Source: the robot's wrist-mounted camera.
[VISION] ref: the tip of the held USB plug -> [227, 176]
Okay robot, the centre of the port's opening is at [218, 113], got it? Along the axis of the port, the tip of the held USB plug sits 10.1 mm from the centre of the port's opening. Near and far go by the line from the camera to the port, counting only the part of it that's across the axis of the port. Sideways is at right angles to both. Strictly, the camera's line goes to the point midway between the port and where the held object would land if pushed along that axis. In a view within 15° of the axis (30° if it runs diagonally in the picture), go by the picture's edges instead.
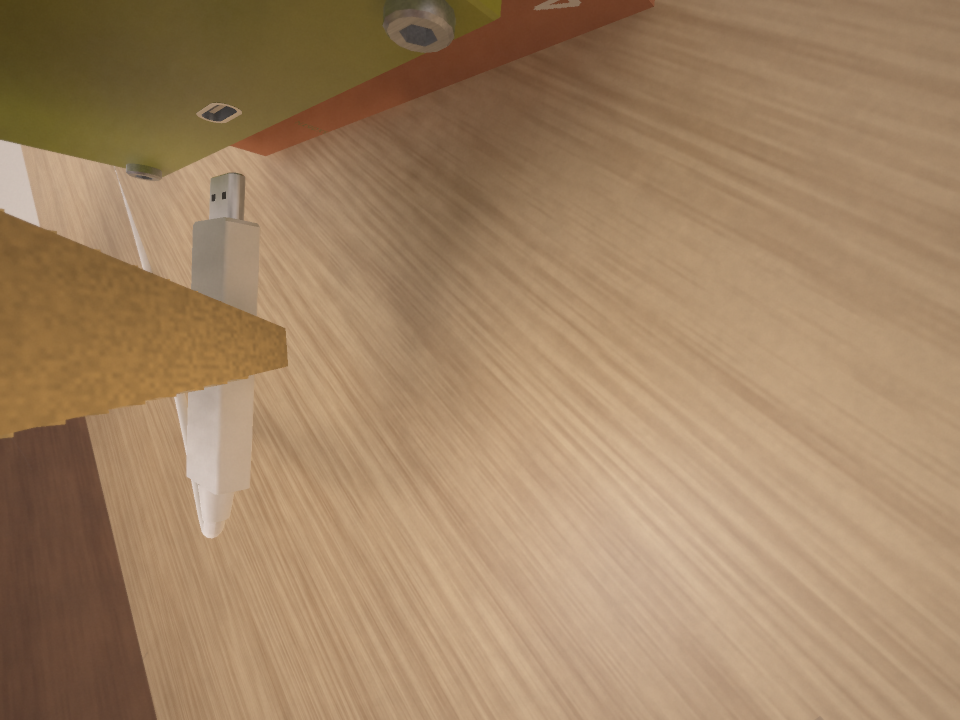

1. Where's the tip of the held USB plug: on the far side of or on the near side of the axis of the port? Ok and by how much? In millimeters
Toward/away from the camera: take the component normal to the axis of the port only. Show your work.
Tip at [227, 176], port at [218, 113]
Gap along the axis ≈ 10.1 mm
Pushed straight in, it lands at [230, 108]
Its miss has a component of 6.9 px to the near side
Scale that way ≈ 2.17 px/mm
Offset = 6.9 / 2.17 = 3.2 mm
So: 3.2 mm to the near side
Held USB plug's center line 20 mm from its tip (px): [223, 306]
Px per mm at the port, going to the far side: 2.1
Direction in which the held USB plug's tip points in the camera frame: [0.08, -0.99, -0.08]
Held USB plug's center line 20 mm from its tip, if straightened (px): [223, 306]
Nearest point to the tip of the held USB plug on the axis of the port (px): [216, 179]
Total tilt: 0°
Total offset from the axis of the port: 3.5 mm
